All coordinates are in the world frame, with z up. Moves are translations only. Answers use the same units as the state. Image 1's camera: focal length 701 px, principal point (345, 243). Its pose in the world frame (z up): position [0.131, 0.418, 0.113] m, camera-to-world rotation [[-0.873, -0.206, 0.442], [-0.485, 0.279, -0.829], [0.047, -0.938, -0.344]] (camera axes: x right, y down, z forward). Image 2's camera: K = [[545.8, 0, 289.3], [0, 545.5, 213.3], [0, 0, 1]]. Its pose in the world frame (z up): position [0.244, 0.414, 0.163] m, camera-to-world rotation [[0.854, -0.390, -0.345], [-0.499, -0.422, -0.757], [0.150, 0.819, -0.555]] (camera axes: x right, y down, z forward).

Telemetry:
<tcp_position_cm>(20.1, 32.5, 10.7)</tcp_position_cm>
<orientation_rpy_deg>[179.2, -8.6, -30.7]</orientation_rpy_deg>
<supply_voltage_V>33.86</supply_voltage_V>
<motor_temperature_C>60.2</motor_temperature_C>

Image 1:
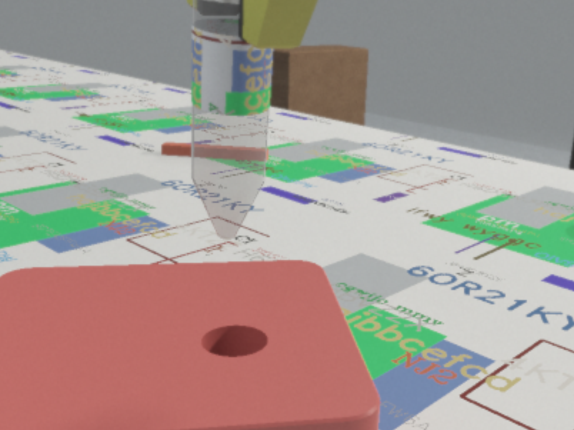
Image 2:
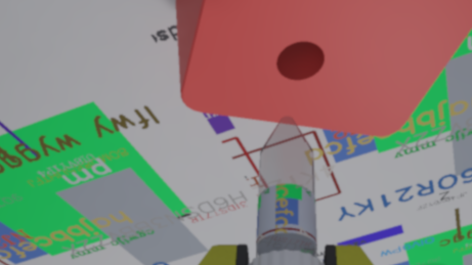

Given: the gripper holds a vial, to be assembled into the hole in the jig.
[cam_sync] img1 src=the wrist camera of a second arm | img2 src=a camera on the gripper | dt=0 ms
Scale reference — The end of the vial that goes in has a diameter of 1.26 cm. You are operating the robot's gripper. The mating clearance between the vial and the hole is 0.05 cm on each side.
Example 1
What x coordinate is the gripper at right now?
20.1

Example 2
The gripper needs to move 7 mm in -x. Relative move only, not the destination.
(-0.7, 0.0, 0.0)

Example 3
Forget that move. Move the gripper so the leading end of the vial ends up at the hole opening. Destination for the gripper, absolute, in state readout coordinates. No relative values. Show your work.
Now at (20.1, 32.5, 10.7)
Move by (0.4, -0.8, -2.6)
x: 20.1 + 0.4 = 20.5
y: 32.5 - 0.8 = 31.7
z: 10.7 - 2.6 = 8.1
Answer: (20.5, 31.7, 8.1)
